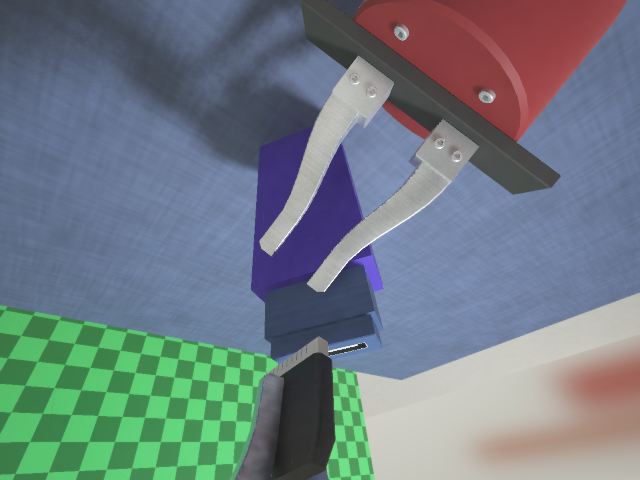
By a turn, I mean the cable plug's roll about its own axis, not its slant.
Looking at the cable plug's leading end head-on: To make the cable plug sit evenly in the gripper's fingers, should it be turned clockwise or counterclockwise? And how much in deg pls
9° clockwise

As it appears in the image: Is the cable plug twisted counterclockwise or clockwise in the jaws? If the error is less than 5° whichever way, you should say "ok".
clockwise
